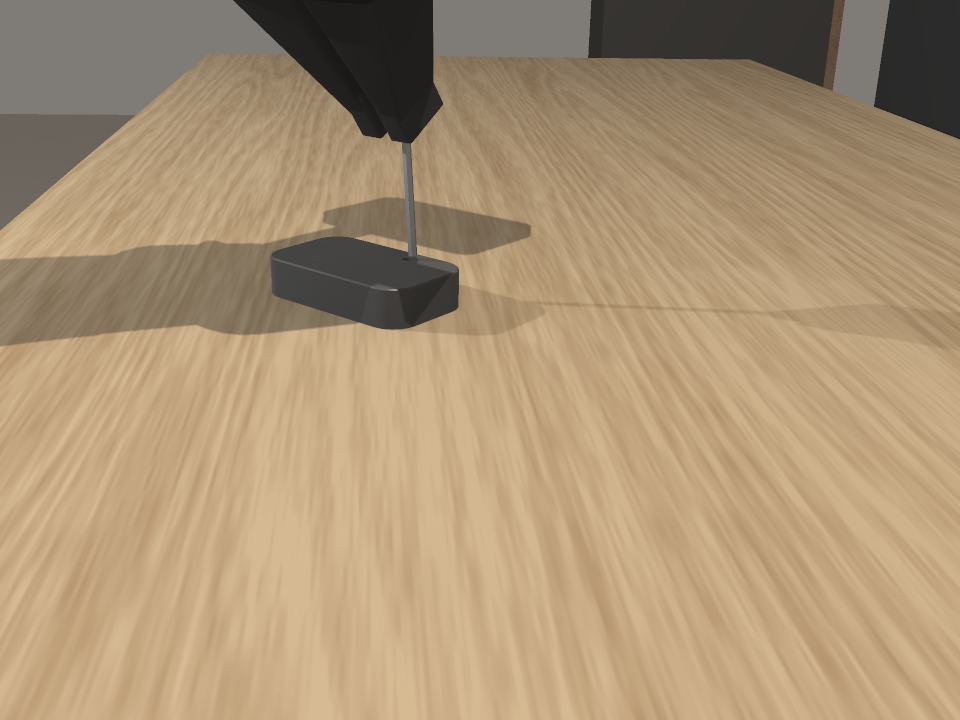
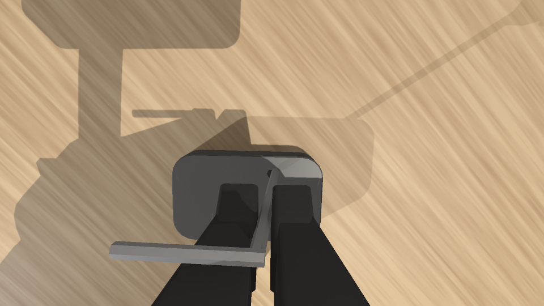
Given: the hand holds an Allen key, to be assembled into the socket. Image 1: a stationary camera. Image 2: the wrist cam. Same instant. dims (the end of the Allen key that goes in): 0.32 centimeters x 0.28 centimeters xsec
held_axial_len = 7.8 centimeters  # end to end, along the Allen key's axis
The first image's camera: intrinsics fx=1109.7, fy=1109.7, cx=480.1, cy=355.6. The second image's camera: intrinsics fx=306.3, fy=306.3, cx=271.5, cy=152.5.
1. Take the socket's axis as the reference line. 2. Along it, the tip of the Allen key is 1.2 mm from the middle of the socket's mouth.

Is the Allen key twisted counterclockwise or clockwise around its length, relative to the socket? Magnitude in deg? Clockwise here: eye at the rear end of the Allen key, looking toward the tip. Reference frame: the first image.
Unclear from this view: somewhere between 18 degrees clockwise and 14 degrees counterclockwise. I'd look again from closer, or from another side.
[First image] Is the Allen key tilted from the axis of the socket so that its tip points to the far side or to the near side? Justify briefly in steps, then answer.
If it were straight, the Allen key would be seen about 74° from end-on
It's seen about 76° from end-on
Its rear end leans 76 - 74 = 2° to the far side, so its tip points to the near side
So: Near side
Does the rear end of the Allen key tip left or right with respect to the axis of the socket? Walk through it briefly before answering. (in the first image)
Tip at (412, 256)
30 mm back along its center line: (408, 171)
If it were straight, that would be at (412, 172)
The difference has a component of 4.8 px left
At about 2.91 px/mm, that's 4.8 / 2.91 = 1.6 mm
Its rear end leans asin(1.6 / 30) = 3° that way, so its tip points right
So: Left
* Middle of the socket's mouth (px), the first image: (406, 259)
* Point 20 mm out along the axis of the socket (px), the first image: (406, 203)
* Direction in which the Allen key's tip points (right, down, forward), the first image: [0.04, 0.94, 0.33]
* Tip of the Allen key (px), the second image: (275, 171)
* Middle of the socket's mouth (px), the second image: (271, 173)
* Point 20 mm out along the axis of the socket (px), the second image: (271, 185)
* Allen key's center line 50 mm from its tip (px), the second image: (266, 210)
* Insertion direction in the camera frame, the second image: [-0.01, -0.15, 0.99]
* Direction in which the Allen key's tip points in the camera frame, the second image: [0.06, -0.15, 0.99]
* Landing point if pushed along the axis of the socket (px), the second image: (275, 170)
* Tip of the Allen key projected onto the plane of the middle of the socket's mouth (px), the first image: (412, 259)
